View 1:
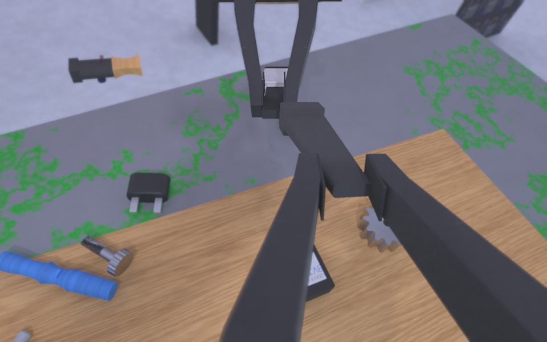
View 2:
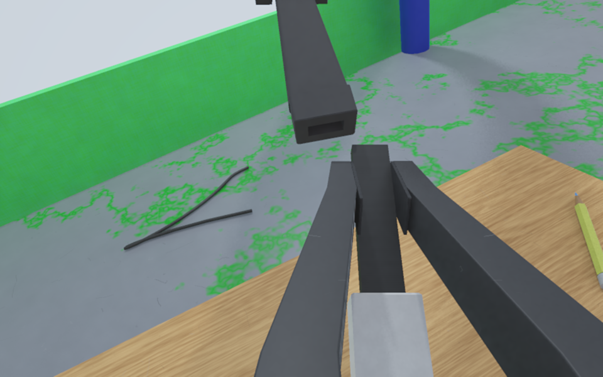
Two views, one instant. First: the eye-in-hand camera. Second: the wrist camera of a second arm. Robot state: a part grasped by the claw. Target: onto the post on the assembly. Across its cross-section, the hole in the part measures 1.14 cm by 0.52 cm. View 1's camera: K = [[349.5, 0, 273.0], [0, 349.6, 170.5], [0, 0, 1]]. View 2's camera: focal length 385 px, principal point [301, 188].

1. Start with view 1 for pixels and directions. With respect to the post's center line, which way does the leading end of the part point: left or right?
Left

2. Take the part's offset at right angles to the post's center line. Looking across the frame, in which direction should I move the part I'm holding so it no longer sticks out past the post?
To the left.

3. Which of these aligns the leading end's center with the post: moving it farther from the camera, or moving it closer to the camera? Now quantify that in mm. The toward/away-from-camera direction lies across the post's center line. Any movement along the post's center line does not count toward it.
Farther, 2 mm

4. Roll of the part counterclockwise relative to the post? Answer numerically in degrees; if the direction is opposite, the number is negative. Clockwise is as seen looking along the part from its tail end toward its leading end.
-2

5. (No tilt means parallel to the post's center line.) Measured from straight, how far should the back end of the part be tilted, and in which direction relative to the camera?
2°, away from the camera

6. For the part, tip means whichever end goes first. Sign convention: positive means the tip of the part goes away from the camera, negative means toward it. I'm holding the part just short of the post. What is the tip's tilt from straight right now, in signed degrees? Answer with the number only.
2

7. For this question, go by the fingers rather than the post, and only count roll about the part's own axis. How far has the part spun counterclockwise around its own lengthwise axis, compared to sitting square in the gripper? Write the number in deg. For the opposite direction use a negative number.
-2

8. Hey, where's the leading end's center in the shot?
[298, 115]

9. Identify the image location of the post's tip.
[272, 114]

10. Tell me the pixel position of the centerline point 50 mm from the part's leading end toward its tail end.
[327, 156]

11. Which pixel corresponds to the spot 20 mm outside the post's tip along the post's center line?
[271, 129]

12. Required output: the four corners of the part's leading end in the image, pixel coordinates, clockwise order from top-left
[279, 102], [319, 101], [317, 127], [278, 128]

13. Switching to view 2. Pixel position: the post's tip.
[368, 148]

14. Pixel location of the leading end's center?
[326, 128]

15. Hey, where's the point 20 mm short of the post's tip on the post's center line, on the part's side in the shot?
[364, 98]

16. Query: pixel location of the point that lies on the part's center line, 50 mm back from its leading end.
[298, 17]

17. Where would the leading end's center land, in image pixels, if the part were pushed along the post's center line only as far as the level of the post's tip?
[326, 145]

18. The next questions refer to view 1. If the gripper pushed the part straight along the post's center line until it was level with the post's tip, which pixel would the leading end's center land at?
[298, 111]

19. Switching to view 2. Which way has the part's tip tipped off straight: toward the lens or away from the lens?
Away from the lens, by 3°.

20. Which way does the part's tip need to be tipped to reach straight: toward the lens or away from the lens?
Toward the lens, by 3°.
